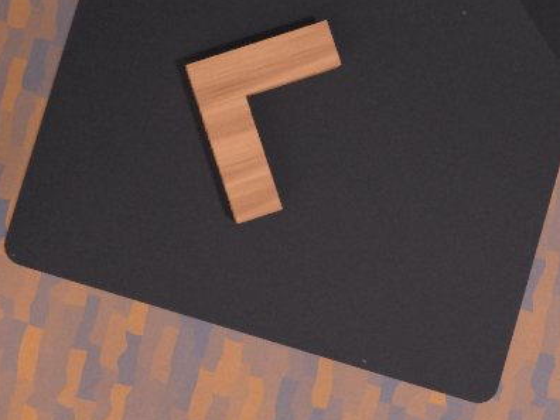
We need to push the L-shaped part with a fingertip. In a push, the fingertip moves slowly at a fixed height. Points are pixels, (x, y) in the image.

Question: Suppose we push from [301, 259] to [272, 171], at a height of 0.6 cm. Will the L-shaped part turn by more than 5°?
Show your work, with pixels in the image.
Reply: In the image, it goes mostly up.
The center of mass is at [252, 107].
The push's line passes through the center of mass.
Pushing up, through the center of mass, slides it with almost no turn.
Answer: No
